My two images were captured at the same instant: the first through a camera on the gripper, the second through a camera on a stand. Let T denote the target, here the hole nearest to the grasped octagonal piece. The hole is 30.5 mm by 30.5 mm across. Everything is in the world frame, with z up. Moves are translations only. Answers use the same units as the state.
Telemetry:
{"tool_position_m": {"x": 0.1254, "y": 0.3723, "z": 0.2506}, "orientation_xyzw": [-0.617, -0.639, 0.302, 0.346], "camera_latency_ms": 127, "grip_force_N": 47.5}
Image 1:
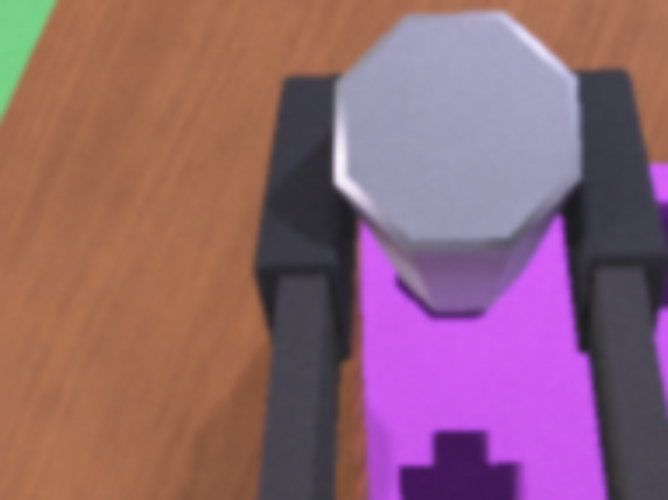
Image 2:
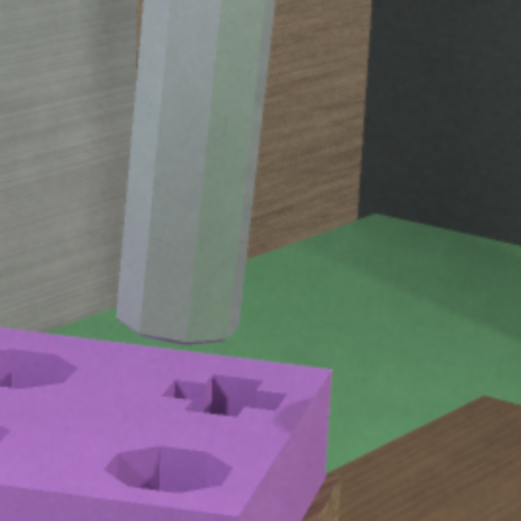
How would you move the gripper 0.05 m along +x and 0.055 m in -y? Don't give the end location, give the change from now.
{"x": 0.0500, "y": -0.0550, "z": 0.0000}
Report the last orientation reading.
[-0.617, -0.639, 0.302, 0.346]
